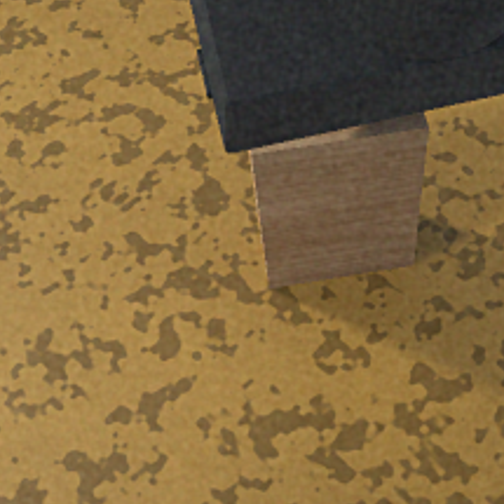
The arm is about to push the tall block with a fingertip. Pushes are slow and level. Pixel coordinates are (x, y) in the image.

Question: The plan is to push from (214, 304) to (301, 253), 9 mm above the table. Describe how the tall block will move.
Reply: It slides along with almost no turn.
